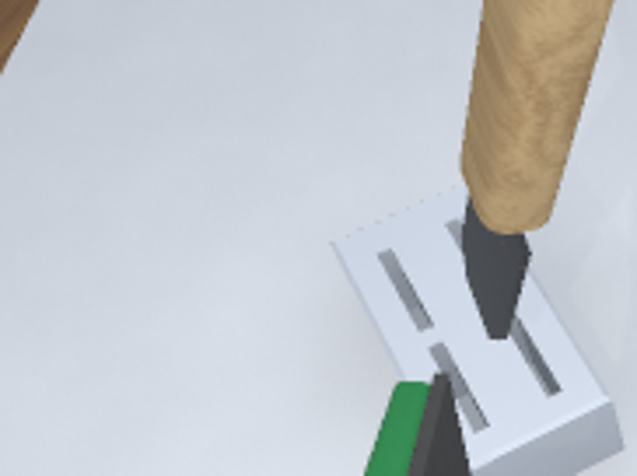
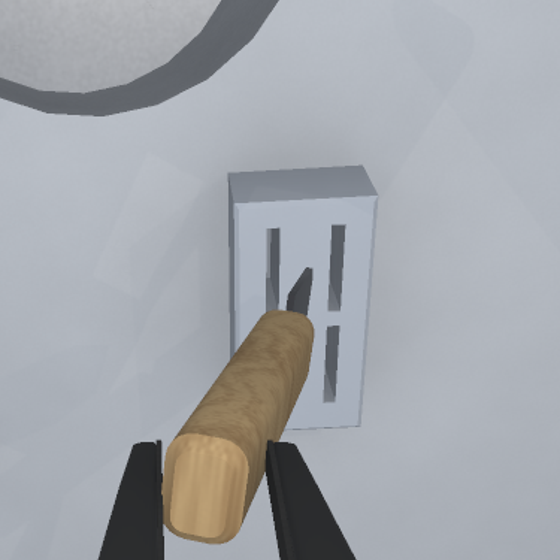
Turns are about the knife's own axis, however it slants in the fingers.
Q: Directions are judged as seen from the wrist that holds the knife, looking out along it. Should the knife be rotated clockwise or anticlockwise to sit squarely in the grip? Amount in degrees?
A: anticlockwise, 5.0 degrees

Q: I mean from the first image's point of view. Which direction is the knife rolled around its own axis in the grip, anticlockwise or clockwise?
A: clockwise

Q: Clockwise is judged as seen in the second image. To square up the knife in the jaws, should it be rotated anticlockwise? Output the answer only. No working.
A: yes

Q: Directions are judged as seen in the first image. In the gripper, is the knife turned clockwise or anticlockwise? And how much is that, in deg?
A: clockwise, 5.0 degrees
